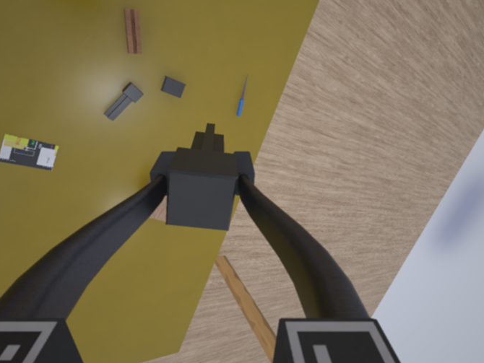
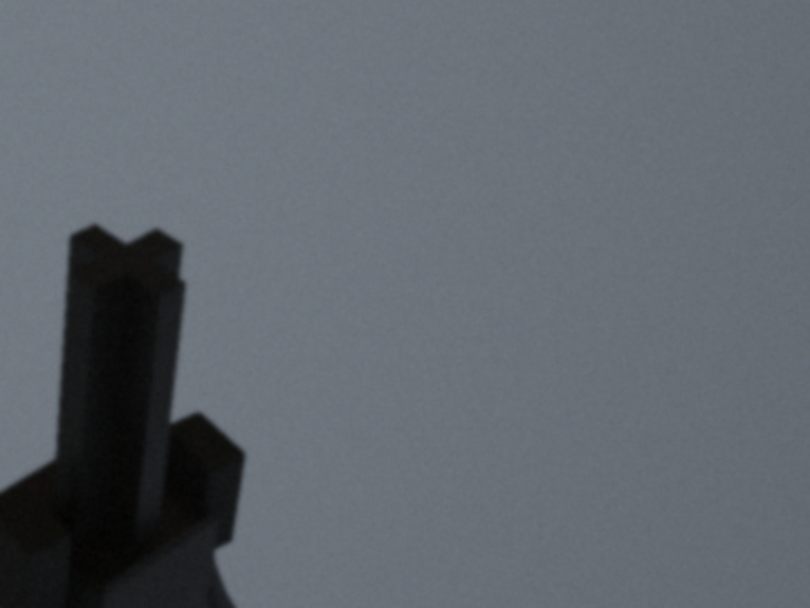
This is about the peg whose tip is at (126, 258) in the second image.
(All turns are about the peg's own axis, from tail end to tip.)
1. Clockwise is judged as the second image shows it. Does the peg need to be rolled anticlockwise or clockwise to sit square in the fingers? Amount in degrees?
7.6° clockwise
